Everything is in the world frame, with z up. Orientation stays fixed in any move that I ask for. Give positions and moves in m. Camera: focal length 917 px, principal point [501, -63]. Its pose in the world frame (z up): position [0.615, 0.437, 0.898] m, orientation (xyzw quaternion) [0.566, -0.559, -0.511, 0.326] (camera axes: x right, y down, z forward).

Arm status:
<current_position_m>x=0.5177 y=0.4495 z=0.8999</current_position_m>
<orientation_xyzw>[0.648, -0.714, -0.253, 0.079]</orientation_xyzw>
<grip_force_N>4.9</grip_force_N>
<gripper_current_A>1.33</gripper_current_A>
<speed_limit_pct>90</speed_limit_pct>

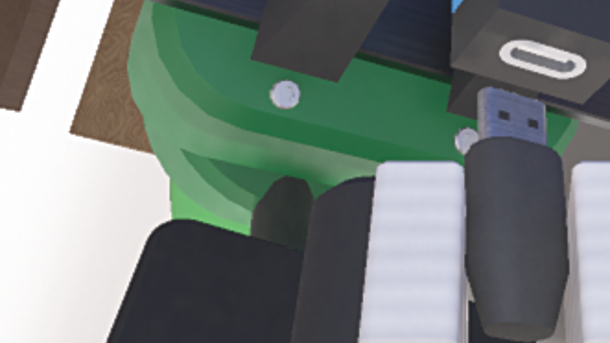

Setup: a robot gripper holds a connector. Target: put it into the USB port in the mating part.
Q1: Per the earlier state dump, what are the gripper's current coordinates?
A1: x=0.5177 y=0.4495 z=0.8999
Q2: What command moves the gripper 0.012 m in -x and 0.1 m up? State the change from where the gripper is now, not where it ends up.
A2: x=-0.0120 y=0.0000 z=0.1000
